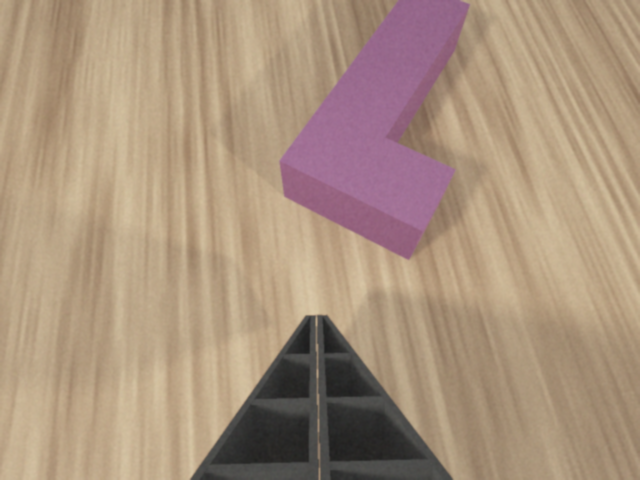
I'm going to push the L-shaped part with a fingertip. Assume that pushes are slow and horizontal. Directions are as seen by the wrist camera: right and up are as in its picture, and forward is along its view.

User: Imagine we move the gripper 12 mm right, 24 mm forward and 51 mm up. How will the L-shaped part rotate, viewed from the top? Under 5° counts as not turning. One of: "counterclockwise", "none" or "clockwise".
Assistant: none

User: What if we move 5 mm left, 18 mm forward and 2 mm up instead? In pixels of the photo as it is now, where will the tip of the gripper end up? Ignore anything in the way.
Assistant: [302, 322]
